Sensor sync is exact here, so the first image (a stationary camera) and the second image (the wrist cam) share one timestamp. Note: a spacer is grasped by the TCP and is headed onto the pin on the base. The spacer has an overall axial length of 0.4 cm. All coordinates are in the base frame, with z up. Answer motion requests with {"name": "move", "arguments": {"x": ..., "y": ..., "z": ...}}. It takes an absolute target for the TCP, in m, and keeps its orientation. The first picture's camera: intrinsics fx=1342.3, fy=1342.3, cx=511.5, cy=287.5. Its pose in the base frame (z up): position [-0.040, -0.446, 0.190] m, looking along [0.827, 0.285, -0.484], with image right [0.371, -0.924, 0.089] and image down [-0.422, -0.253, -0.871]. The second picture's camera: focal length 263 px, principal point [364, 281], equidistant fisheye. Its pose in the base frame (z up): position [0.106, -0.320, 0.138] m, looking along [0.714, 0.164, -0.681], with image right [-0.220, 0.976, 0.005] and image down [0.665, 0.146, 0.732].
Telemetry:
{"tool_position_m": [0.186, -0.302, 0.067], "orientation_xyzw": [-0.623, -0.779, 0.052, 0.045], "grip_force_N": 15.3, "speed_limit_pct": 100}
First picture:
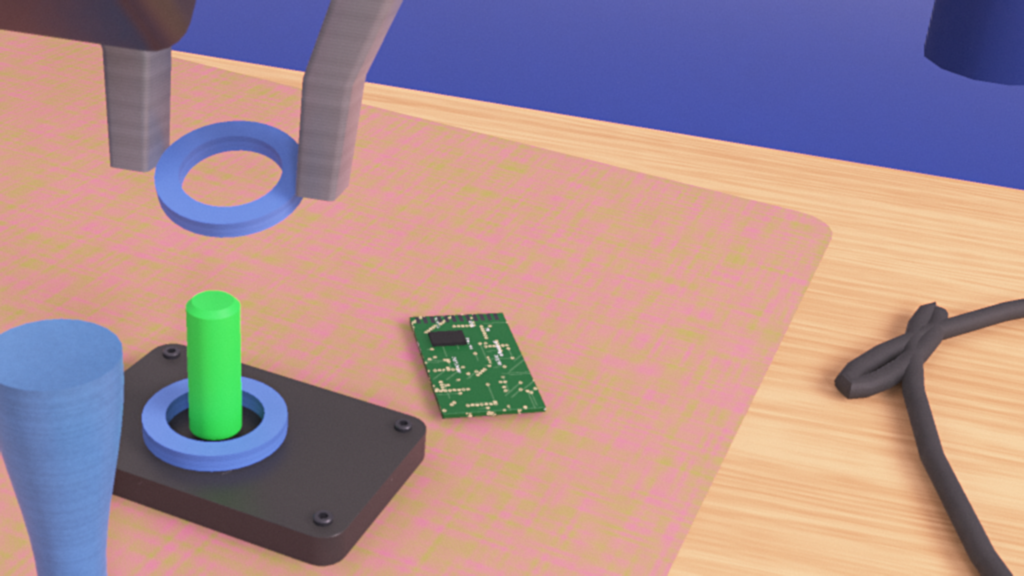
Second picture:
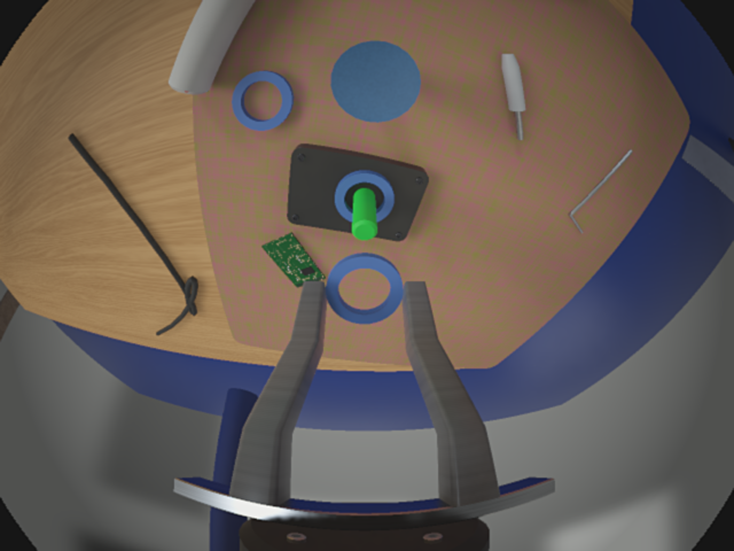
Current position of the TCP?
[0.186, -0.302, 0.067]

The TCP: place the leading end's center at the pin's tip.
{"name": "move", "arguments": {"x": 0.173, "y": -0.305, "z": 0.045}}
